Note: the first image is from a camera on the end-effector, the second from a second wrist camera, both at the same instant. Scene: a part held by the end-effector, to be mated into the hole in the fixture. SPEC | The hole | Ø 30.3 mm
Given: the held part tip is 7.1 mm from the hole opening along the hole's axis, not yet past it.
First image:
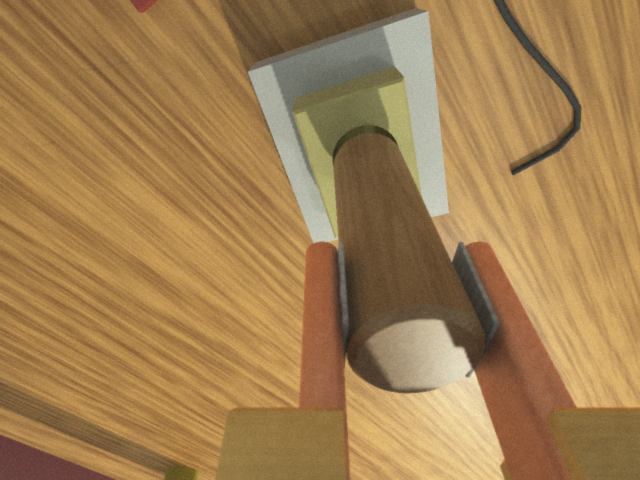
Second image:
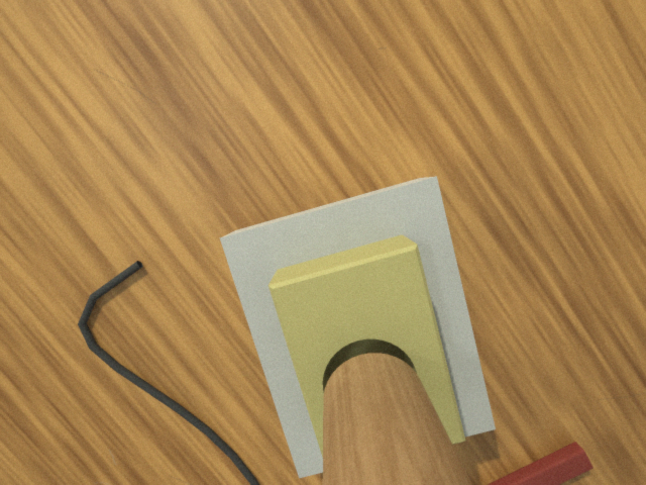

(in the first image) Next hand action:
It's lined up and straight, so push it straight in.
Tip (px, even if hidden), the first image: (367, 165)
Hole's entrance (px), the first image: (365, 158)
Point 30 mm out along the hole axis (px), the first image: (373, 189)
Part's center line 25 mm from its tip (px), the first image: (374, 192)
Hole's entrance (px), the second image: (370, 384)
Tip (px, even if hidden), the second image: (373, 396)
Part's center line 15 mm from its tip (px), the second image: (380, 429)
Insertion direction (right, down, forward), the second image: [0.01, -0.15, 0.99]
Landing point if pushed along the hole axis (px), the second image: (370, 384)
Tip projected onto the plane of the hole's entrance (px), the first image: (365, 158)
